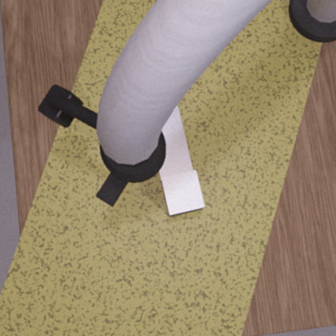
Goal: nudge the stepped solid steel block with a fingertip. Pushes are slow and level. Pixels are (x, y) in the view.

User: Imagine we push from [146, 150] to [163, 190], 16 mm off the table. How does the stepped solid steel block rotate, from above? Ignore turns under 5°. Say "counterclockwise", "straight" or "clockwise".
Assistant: counterclockwise
